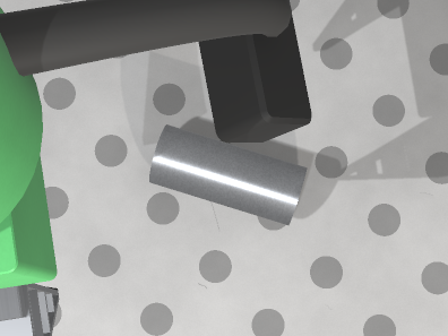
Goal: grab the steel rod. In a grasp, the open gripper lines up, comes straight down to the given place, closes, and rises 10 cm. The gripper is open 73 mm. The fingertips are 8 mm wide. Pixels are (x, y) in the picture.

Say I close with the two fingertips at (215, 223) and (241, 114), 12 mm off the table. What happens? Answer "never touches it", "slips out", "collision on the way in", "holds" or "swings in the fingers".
holds
